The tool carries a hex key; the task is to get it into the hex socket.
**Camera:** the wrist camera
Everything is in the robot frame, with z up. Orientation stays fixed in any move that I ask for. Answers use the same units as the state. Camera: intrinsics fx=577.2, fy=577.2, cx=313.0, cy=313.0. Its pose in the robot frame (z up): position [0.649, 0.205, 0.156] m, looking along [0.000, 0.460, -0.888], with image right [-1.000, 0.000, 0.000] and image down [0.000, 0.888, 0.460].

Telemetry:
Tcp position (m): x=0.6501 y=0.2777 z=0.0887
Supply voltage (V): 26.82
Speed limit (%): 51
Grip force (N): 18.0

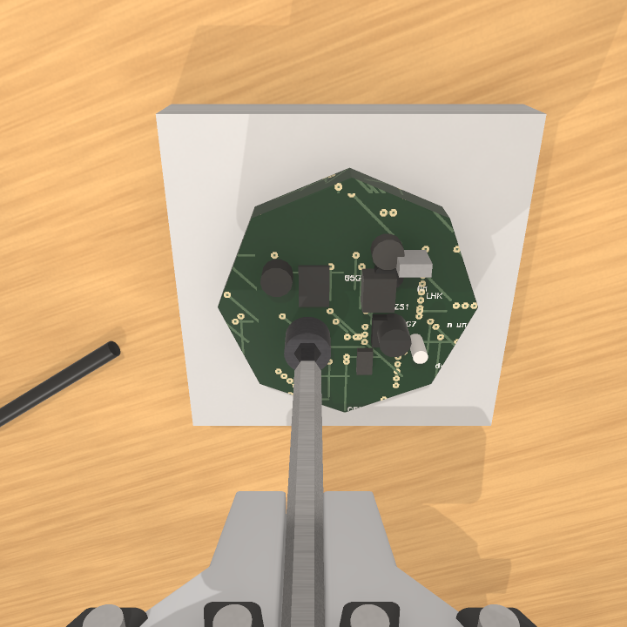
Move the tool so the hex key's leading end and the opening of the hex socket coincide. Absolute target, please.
x=0.6502 y=0.2778 z=0.0813
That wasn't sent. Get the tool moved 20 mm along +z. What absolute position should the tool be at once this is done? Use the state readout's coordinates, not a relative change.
x=0.6501 y=0.2777 z=0.1087
